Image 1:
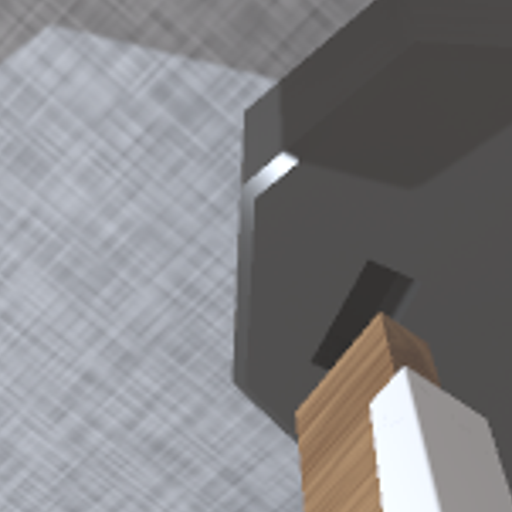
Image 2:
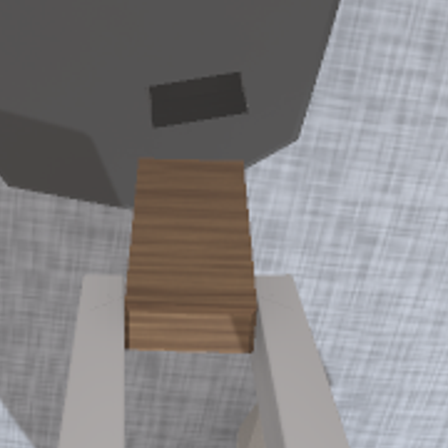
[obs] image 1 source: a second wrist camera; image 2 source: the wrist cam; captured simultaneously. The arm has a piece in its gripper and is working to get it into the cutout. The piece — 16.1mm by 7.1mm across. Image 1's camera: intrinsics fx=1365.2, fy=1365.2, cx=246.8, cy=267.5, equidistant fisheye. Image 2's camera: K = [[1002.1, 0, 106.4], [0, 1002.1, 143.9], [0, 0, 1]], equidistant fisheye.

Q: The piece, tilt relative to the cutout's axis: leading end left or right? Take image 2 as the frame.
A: Right
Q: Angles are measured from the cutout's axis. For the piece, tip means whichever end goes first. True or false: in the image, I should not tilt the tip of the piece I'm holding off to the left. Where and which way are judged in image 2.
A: False
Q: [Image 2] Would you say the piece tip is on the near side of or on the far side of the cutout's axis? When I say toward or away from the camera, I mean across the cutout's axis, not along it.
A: Far side
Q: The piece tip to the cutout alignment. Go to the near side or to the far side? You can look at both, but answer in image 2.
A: Near side
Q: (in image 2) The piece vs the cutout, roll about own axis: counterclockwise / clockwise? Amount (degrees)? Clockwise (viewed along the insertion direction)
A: 11° clockwise
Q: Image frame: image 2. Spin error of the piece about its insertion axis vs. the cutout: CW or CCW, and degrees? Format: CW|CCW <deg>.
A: CW 11
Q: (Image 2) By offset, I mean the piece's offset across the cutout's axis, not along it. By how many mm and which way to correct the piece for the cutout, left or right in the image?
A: 2.5 mm right
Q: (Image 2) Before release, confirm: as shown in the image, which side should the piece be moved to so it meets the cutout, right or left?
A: Right
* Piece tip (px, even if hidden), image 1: [360, 375]
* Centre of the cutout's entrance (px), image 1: [365, 323]
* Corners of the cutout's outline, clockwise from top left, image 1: [368, 259], [422, 282], [362, 384], [310, 362]
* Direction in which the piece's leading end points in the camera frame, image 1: [-0.01, -0.39, 0.92]
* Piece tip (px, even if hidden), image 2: [190, 177]
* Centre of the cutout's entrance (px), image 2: [196, 100]
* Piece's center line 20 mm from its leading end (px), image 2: [190, 247]
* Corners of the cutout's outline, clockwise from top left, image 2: [144, 87], [242, 71], [248, 112], [152, 128]
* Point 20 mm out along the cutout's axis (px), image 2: [203, 152]
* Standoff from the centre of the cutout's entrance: 0.0206 m
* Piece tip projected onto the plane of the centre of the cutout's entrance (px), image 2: [184, 121]
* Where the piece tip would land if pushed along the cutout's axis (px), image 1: [350, 296]
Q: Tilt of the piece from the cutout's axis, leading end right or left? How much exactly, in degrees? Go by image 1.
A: 1° left
